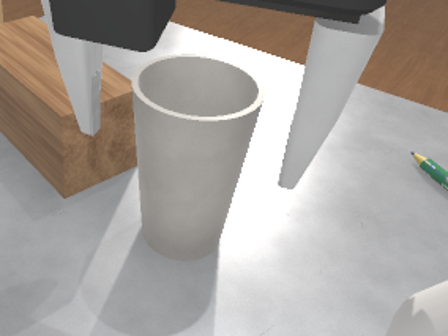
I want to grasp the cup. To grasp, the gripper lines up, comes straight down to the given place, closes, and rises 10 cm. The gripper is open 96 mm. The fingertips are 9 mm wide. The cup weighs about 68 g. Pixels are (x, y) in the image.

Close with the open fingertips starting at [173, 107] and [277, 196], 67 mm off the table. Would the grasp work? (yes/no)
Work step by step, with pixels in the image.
Way in: clear.
The fingers overlap it by 41 mm from their tips.
Width at the pads: 66 mm
Once gripped, the pads press on it about 10° from head-on.
Weight: about 68 g
Center of mass: [188, 165], 14 mm horizontally from the middle of where it's gripped
The pads can hold that.
Answer: yes
